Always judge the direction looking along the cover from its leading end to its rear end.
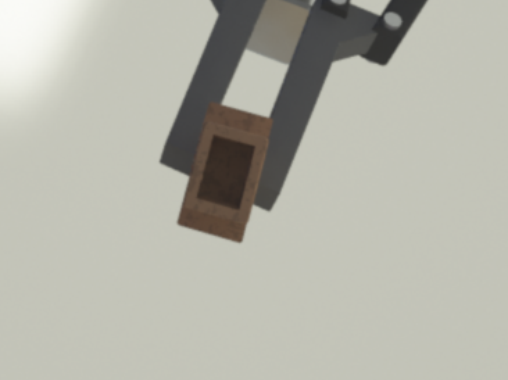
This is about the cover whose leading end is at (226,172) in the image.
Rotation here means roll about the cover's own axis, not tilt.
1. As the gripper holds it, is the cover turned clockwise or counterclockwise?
counterclockwise

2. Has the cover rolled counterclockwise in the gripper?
yes
